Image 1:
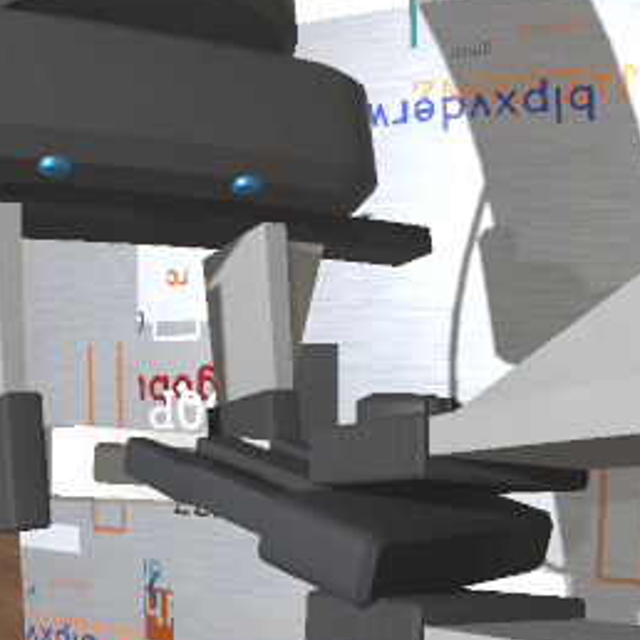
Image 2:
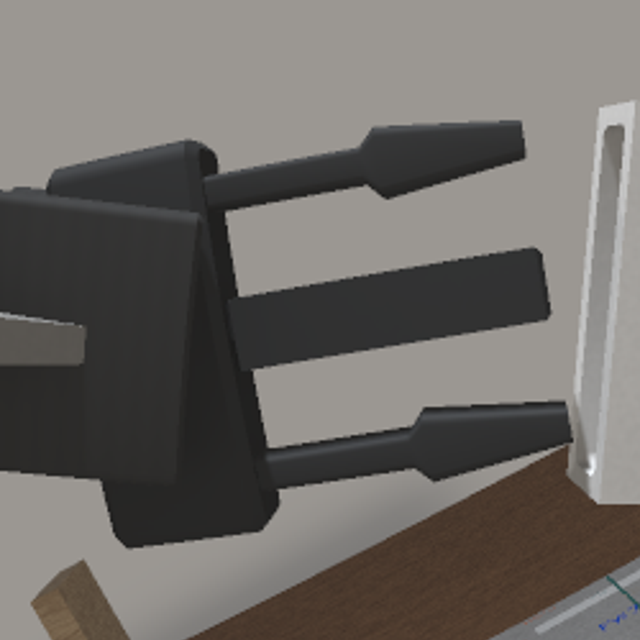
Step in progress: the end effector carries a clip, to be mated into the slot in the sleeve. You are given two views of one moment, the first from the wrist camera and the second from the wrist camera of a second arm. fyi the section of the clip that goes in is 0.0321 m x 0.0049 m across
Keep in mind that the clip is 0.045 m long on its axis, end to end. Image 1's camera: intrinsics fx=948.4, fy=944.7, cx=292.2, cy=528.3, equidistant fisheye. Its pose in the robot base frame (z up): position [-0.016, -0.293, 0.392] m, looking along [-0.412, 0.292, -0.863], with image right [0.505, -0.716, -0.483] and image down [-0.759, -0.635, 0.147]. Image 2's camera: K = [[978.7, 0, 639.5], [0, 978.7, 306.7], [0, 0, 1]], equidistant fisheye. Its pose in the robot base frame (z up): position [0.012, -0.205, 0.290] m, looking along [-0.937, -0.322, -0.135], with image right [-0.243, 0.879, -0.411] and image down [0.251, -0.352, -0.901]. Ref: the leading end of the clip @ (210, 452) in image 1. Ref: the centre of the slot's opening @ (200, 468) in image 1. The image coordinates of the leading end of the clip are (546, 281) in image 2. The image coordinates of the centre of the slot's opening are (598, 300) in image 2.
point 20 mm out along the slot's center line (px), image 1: (272, 469)
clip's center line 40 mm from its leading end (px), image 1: (440, 544)
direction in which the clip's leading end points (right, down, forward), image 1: [-0.70, -0.31, 0.65]
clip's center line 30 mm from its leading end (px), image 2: (225, 336)
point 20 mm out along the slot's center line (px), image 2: (385, 288)
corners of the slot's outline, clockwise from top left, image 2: (604, 126), (625, 123), (593, 478), (574, 462)
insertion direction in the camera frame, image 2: [0.92, 0.05, 0.38]
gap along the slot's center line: 5.9 mm
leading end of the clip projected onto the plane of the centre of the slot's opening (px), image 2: (607, 285)
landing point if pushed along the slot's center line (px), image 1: (191, 453)
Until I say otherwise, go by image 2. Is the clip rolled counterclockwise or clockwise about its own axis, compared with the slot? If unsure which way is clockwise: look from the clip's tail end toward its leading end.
counterclockwise
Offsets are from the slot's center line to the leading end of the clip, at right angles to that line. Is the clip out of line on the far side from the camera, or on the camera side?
On the camera side, 2.2 mm.
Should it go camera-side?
No.
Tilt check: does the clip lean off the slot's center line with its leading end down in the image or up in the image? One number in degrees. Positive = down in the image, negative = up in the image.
-13
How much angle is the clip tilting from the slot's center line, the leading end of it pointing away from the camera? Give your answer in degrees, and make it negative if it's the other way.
-16
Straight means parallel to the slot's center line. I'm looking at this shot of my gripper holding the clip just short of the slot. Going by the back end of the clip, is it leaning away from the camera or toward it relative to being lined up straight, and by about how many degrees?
Away from the camera, 16°
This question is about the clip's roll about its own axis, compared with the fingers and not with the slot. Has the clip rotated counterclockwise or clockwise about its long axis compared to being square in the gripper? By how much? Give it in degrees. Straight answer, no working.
counterclockwise, 6°
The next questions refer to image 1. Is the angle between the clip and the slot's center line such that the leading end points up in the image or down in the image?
up
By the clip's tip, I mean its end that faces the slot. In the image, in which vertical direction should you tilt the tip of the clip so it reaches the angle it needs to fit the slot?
Down
